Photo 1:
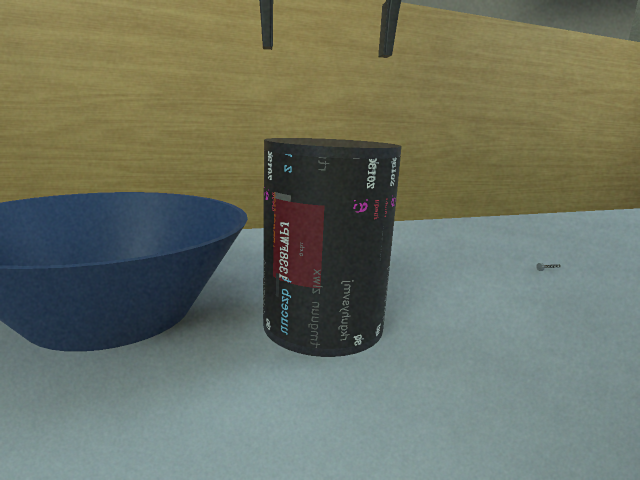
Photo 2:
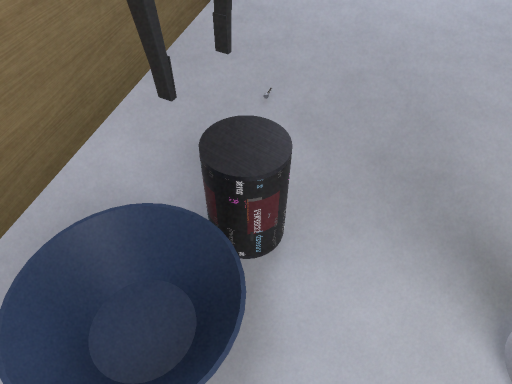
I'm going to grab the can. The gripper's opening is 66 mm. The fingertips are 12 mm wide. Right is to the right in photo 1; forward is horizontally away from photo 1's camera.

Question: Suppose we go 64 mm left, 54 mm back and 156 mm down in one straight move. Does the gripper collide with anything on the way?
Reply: Yes
